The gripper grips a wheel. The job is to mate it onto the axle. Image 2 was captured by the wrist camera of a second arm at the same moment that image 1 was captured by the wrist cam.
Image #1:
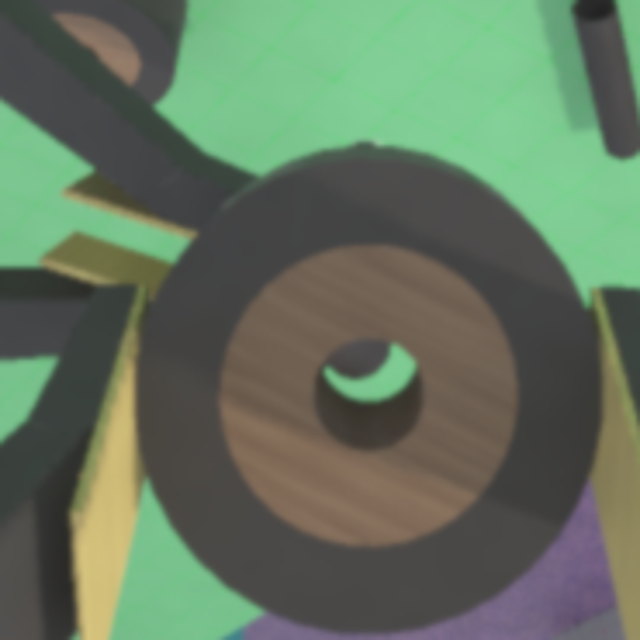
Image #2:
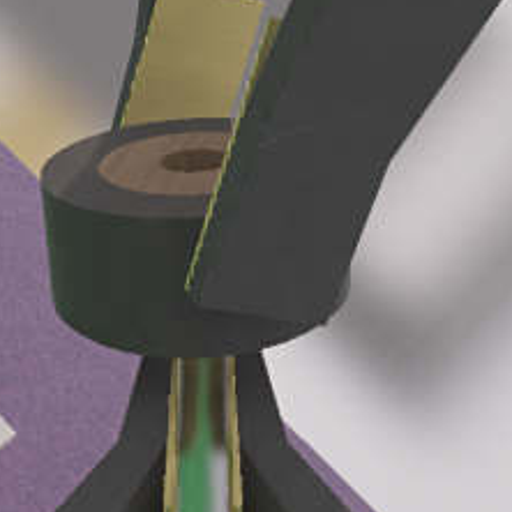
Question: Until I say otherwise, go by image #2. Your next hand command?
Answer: Swing the wheel's rear end 3° right, pivoting on its leading end. Move the wheel 1.4 mm closer to the camera. Then slide it straight on.
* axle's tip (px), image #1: (355,343)
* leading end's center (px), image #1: (369,350)
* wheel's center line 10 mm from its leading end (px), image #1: (368,371)
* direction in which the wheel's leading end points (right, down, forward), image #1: [-0.01, 0.05, 1.00]
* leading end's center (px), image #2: (201,285)
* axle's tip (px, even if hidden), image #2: (203,303)
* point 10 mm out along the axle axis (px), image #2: (203,239)
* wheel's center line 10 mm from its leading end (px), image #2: (198,222)
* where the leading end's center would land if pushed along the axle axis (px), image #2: (201,299)
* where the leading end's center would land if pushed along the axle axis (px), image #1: (369,345)
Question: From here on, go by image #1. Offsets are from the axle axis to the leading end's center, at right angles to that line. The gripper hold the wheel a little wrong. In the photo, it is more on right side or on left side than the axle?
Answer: Right side
